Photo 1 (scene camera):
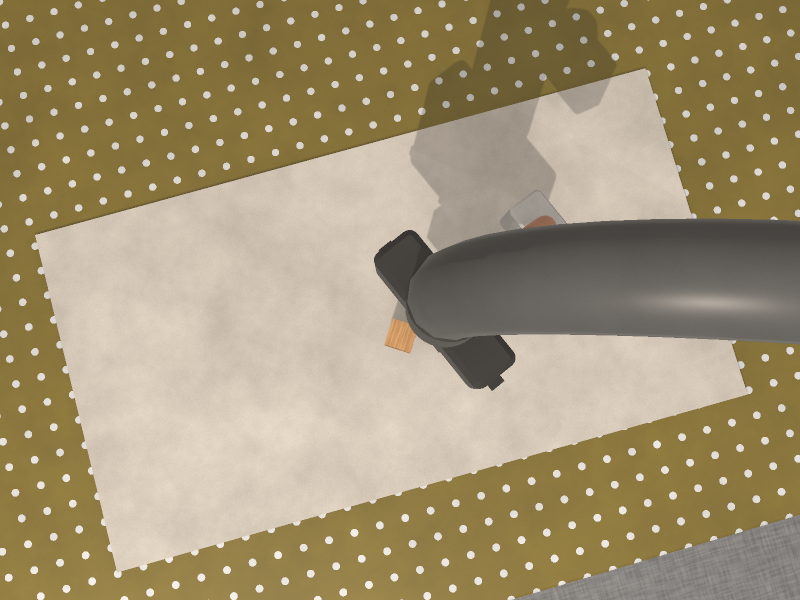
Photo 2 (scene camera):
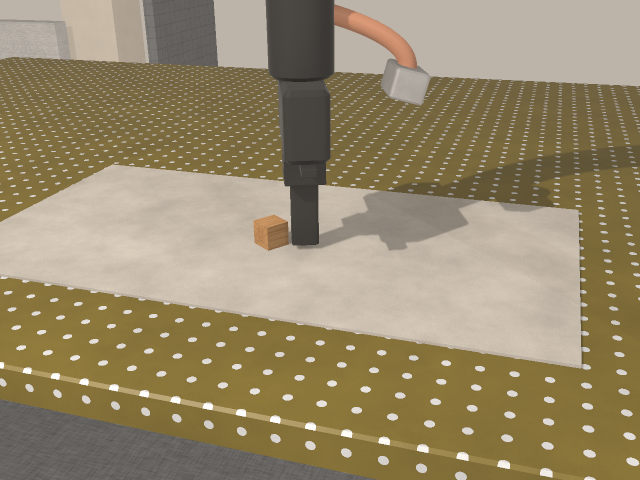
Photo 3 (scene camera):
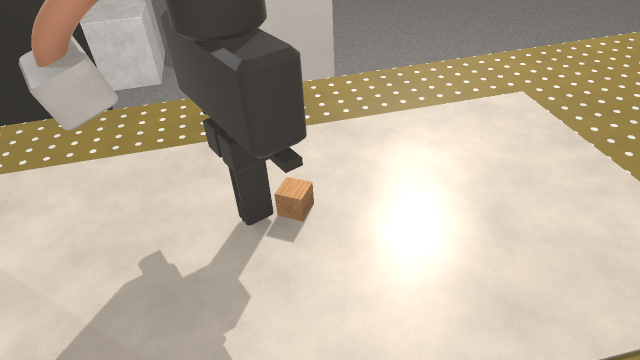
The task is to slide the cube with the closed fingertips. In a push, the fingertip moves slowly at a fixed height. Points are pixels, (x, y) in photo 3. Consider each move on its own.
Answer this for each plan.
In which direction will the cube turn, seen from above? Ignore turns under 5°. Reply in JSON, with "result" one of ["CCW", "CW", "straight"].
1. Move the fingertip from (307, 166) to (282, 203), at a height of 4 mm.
{"result": "CCW"}
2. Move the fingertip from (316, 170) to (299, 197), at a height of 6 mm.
{"result": "straight"}
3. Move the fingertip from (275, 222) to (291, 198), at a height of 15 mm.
{"result": "straight"}
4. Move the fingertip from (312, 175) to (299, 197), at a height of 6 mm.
{"result": "straight"}
